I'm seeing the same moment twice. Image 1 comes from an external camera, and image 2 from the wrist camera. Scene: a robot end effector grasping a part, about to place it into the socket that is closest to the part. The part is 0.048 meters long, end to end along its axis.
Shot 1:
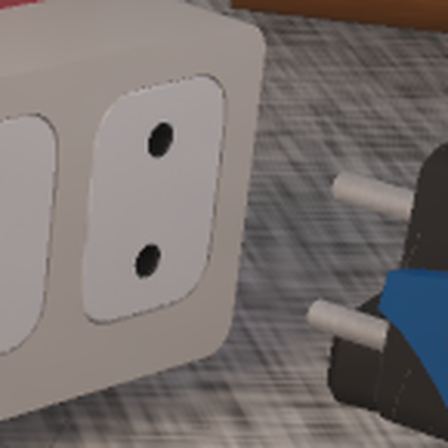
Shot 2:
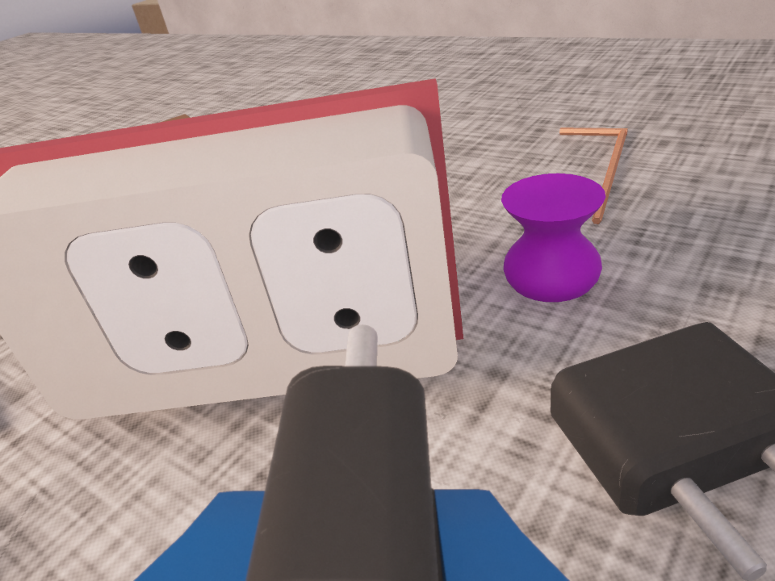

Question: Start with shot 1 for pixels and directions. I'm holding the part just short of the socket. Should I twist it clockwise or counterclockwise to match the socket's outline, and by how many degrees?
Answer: Counterclockwise, 9 degrees.
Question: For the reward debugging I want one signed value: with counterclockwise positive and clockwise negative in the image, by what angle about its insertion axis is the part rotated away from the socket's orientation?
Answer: -9°
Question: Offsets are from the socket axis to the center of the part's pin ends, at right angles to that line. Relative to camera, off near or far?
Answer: Far
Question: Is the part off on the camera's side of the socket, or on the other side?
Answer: the other side
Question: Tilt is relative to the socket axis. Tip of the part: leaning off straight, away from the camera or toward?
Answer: Away
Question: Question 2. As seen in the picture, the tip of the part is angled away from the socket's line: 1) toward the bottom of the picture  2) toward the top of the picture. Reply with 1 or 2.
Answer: 1
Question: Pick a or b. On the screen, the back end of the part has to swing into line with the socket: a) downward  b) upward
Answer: a
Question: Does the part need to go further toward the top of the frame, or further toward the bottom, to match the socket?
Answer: Further toward the bottom
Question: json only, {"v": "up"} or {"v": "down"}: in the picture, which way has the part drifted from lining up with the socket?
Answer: {"v": "up"}
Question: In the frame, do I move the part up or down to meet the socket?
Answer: down
